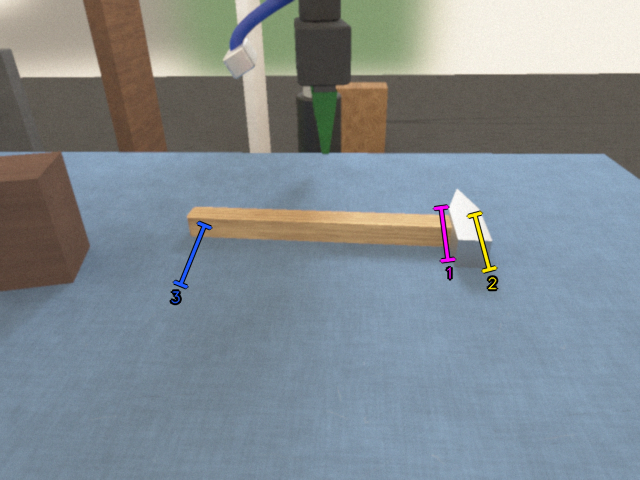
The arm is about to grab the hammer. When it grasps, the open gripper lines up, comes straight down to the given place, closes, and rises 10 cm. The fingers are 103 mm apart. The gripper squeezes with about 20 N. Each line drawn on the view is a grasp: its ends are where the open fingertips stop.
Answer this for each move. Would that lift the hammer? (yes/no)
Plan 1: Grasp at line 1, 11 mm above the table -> yes
